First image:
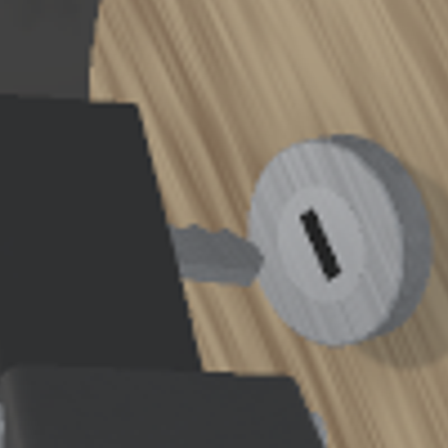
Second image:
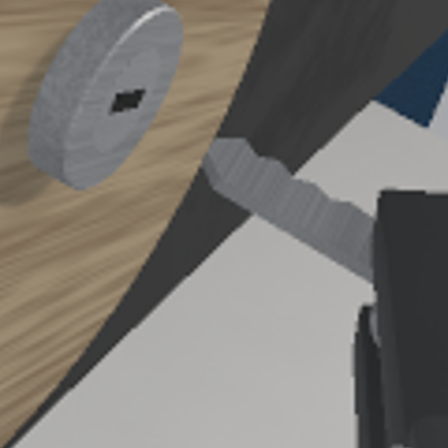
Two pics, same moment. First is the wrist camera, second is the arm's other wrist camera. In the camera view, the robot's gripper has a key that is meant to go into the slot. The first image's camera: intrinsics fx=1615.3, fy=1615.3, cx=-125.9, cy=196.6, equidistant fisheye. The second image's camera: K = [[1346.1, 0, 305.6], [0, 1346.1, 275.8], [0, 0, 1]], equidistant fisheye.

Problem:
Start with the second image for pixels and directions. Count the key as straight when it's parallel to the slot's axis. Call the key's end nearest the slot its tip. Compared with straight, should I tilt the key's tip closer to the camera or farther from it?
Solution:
Farther from the camera.
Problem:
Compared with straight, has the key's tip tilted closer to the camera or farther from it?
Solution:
Closer to the camera.
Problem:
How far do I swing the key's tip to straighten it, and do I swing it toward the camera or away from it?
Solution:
14°, away from the camera
